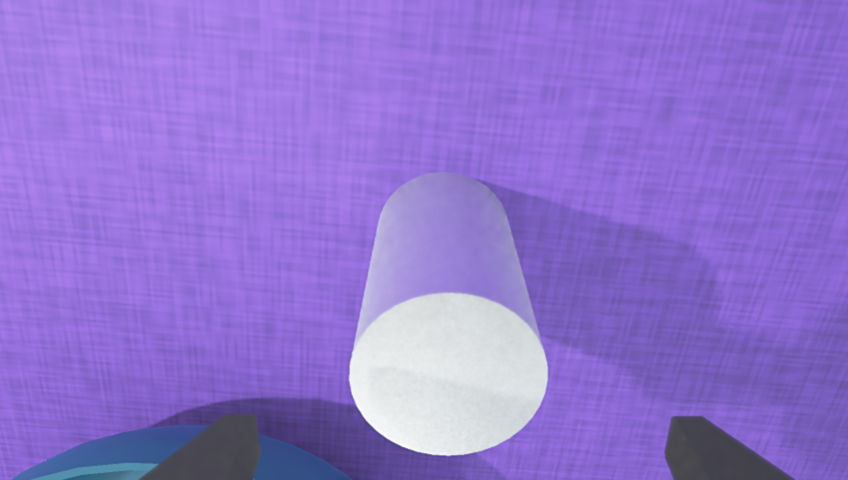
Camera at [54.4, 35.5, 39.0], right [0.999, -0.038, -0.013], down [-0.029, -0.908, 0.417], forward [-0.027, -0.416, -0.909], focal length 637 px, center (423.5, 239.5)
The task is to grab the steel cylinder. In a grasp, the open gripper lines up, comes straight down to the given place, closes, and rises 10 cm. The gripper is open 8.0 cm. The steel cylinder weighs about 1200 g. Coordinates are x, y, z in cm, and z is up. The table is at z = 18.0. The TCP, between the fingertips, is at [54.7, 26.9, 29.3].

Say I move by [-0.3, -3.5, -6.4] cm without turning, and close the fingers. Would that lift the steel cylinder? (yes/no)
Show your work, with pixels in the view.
Open fingertips: [317, 377] and [575, 379]
Their height above the table: 4.9 cm
Way in: clear.
The fingers overlap it by 3.6 cm from their tips.
They meet a corner or a slope.
That's too steep for friction to hold.
Answer: no

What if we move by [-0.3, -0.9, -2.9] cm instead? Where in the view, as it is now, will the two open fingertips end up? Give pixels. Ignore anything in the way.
[279, 380] and [609, 382]

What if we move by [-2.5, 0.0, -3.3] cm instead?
[191, 340] and [519, 342]

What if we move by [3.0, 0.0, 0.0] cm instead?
[409, 429] and [822, 431]

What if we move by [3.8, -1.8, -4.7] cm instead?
[447, 363] and [741, 364]

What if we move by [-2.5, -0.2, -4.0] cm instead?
[201, 330] and [514, 331]
